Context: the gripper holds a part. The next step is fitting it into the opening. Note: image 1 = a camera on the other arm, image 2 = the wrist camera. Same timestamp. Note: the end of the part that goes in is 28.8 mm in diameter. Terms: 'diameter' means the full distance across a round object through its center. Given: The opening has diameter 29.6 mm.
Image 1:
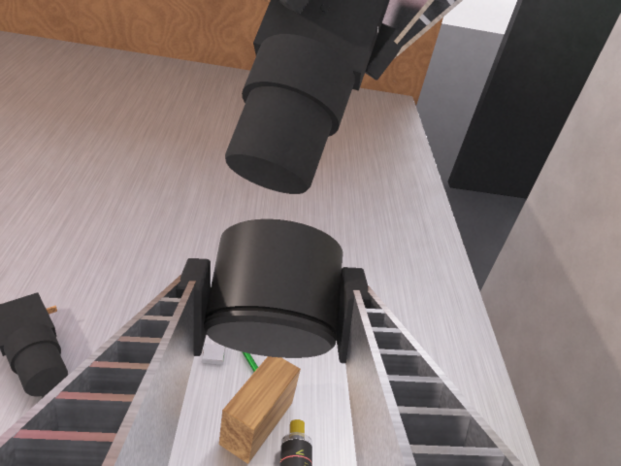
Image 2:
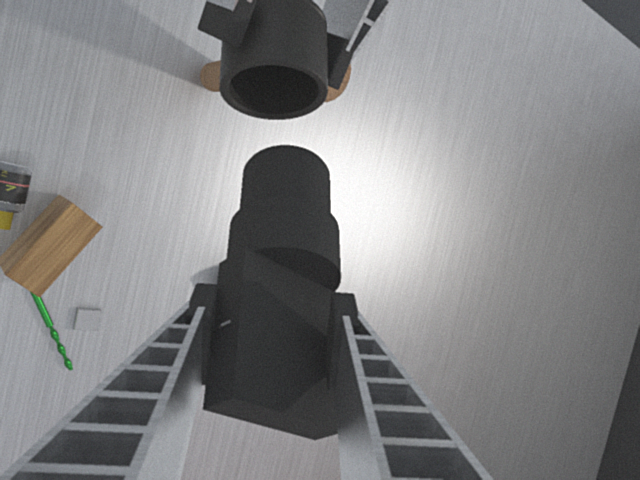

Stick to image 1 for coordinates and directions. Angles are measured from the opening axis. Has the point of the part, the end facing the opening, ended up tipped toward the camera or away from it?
Away from it
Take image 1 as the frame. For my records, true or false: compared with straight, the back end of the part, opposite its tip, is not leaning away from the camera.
True
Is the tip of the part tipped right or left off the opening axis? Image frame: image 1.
left
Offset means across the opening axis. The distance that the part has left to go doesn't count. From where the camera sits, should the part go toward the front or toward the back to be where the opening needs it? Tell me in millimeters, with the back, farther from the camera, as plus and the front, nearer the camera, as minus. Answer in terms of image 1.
-3 mm
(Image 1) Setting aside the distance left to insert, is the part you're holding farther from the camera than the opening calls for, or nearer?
Farther
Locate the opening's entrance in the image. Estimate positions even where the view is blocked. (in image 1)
[281, 248]
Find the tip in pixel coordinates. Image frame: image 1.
[266, 175]
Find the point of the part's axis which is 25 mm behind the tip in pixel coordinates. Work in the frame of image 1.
[292, 107]
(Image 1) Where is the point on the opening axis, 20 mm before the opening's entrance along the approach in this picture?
[289, 189]
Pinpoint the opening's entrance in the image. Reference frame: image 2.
[273, 93]
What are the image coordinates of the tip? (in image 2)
[286, 174]
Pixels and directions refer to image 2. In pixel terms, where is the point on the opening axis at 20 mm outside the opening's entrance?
[272, 148]
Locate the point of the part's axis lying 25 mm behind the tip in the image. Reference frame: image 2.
[284, 236]
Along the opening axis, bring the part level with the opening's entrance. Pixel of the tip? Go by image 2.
[287, 105]
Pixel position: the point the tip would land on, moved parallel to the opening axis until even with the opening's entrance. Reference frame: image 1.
[254, 248]
